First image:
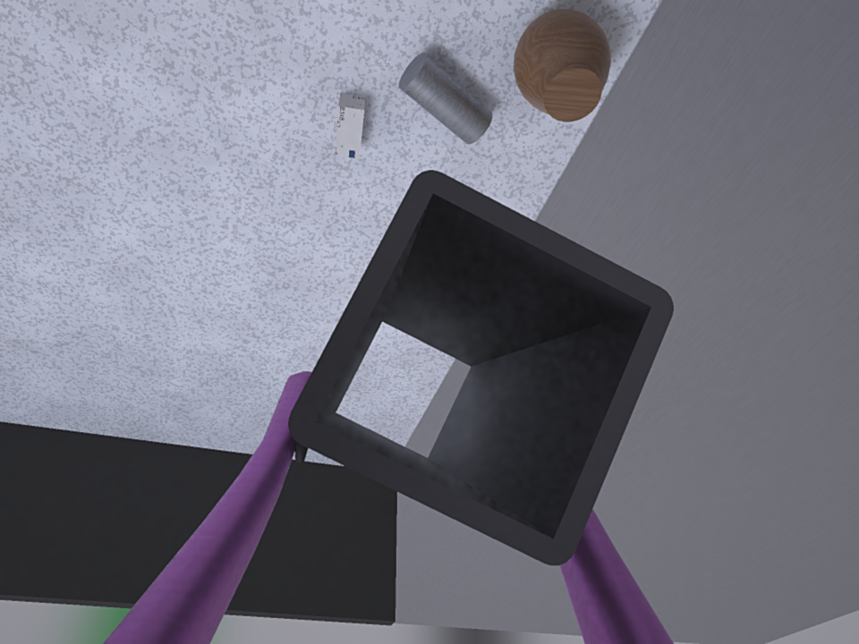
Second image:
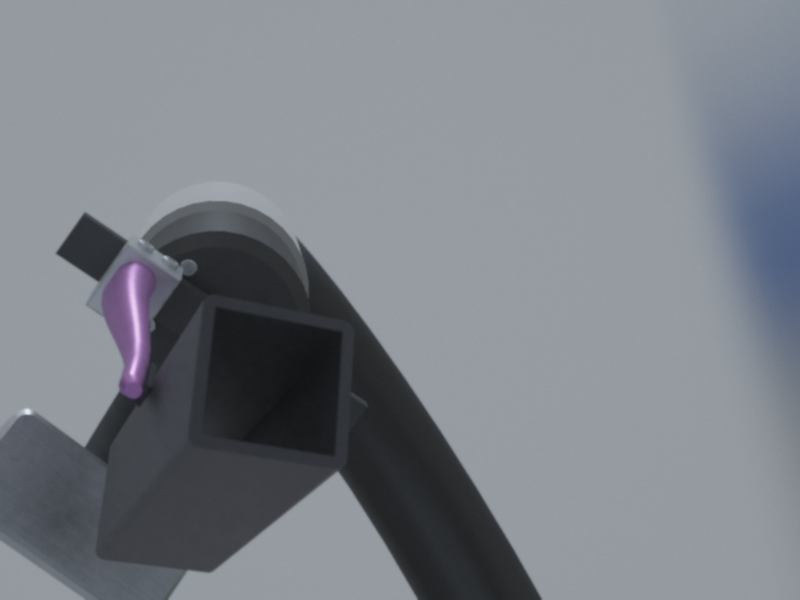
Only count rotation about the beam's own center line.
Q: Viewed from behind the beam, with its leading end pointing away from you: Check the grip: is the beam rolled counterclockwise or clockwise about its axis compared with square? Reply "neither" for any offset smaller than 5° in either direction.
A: clockwise
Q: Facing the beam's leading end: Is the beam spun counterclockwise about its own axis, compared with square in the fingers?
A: yes
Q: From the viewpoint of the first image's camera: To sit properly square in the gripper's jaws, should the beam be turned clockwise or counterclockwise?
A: counterclockwise
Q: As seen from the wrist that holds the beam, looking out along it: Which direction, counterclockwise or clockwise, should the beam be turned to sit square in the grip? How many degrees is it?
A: counterclockwise, 22.2°
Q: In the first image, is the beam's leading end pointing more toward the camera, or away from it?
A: away
